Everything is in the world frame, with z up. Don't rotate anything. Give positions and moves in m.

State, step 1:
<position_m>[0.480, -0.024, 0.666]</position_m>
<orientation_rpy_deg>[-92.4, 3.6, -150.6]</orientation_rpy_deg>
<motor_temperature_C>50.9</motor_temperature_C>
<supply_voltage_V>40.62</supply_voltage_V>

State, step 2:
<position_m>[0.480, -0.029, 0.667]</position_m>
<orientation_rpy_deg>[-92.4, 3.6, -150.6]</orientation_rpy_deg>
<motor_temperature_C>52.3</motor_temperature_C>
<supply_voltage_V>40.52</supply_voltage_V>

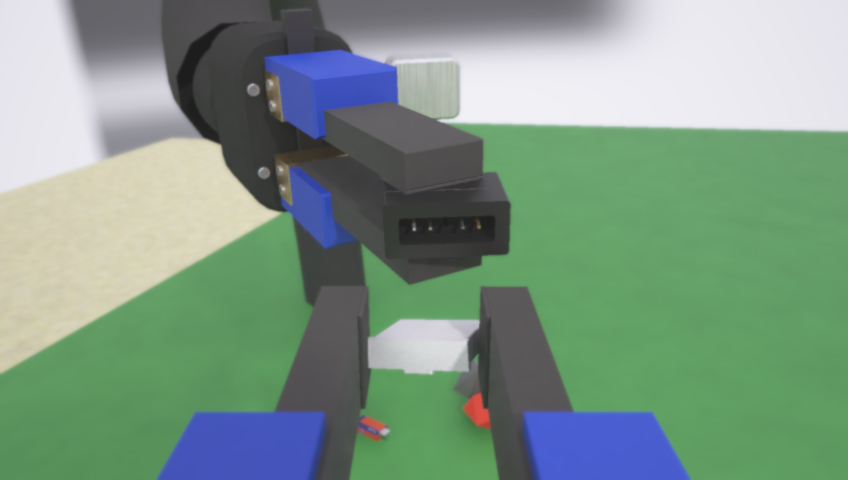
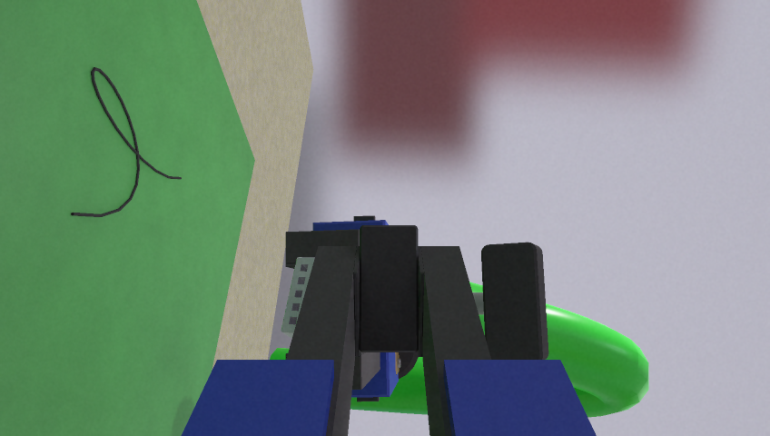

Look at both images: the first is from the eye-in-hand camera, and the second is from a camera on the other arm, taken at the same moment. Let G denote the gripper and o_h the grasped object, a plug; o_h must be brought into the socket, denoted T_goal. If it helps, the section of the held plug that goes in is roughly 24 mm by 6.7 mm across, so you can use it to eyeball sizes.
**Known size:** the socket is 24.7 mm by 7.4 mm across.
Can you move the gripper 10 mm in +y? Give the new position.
[0.480, -0.019, 0.667]
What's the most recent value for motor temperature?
52.3 C
